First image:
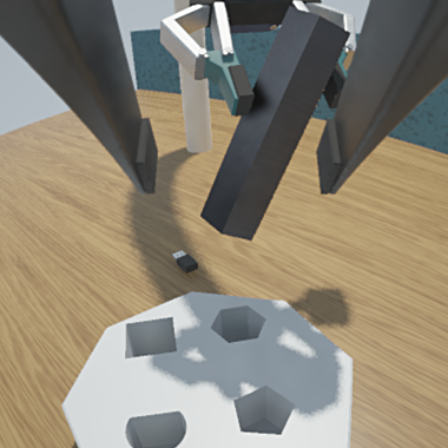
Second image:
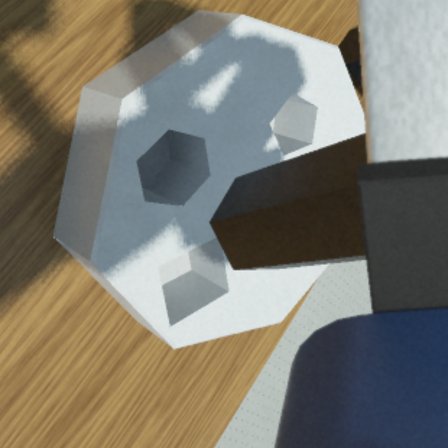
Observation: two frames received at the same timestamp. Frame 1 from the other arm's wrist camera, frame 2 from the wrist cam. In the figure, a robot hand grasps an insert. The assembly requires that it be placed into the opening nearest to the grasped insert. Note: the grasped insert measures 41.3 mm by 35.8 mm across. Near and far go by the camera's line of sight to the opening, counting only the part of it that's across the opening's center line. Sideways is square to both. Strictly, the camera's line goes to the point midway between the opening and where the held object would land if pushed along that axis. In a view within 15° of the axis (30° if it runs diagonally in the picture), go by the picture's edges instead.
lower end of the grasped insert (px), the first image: [229, 223]
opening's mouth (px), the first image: [238, 323]
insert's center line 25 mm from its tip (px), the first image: [244, 189]
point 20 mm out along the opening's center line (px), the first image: [237, 302]
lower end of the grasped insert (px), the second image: [258, 223]
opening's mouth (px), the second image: [175, 168]
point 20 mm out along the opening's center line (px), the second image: [199, 178]
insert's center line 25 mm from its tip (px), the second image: [293, 216]
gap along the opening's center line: 77.7 mm
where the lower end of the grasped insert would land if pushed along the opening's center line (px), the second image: [155, 177]
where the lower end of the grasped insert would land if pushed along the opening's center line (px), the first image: [234, 313]
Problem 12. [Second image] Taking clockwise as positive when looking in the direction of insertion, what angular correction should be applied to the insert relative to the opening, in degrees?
4°
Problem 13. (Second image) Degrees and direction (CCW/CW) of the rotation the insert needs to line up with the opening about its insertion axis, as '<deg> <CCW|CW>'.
4 CW
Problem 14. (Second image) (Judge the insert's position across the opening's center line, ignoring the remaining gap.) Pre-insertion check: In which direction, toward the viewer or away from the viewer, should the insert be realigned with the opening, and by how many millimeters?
Away from the viewer, 7.8 mm
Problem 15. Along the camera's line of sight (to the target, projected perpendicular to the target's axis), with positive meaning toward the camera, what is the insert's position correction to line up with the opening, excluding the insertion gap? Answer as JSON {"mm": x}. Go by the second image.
{"mm": -7.8}
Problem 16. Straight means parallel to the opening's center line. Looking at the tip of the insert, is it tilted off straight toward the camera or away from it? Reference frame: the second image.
Away
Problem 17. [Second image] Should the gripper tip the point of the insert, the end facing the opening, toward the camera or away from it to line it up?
Toward the camera
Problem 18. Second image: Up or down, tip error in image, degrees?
Down 18°
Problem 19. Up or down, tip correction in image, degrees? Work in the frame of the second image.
Up 18°
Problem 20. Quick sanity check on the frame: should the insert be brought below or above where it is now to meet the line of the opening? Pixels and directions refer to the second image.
Above
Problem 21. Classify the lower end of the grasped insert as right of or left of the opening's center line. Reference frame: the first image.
left
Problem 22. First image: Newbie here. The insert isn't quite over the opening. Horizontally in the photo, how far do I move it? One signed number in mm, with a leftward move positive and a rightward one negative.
-2.4 mm
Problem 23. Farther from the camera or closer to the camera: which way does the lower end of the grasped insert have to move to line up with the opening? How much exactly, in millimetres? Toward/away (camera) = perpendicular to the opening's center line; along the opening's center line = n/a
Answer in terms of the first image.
10.8 mm closer
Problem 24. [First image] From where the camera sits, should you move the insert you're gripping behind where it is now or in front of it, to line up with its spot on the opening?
In front
